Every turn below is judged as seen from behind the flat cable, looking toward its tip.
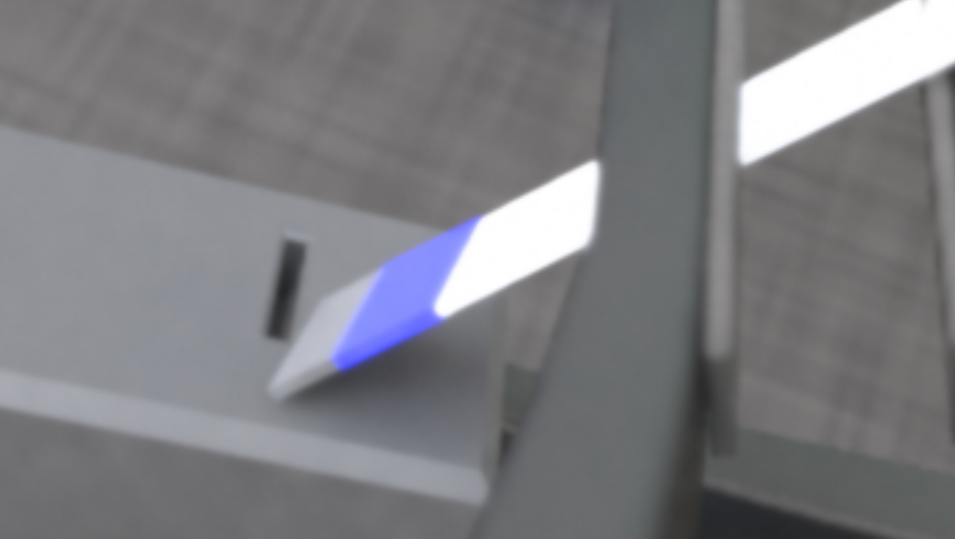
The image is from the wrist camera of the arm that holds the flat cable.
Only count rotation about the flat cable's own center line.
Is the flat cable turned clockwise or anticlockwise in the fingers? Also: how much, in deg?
clockwise, 19 deg
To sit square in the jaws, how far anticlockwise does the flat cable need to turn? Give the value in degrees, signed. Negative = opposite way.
19
